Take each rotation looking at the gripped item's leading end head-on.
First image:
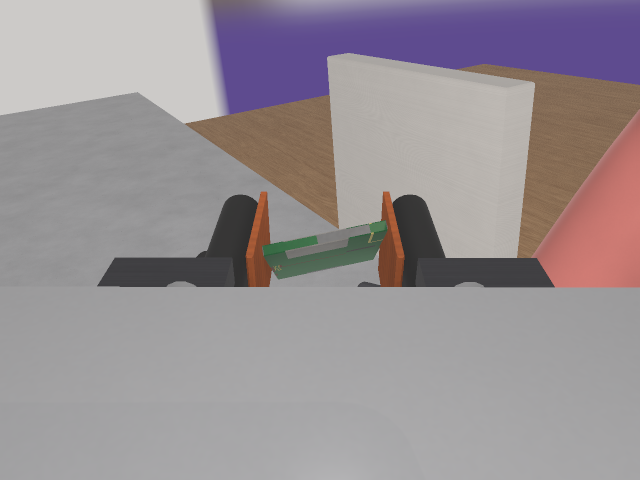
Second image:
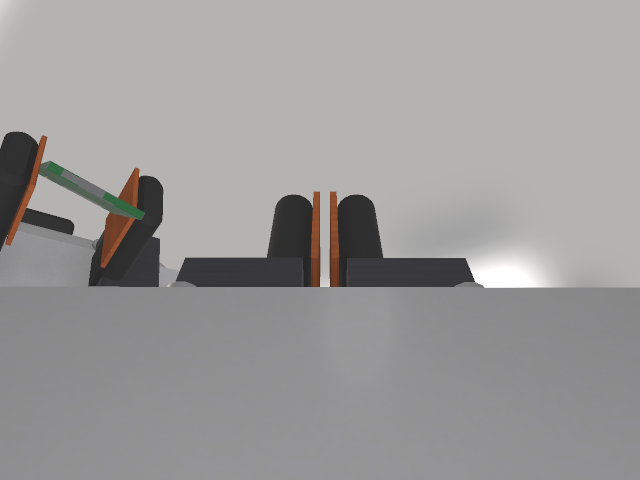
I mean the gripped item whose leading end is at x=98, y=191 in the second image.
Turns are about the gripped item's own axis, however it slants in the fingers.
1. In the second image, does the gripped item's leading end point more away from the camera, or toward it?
Toward
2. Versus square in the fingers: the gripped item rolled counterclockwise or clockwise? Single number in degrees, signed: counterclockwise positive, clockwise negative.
-12
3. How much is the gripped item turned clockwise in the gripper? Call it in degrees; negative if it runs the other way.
12
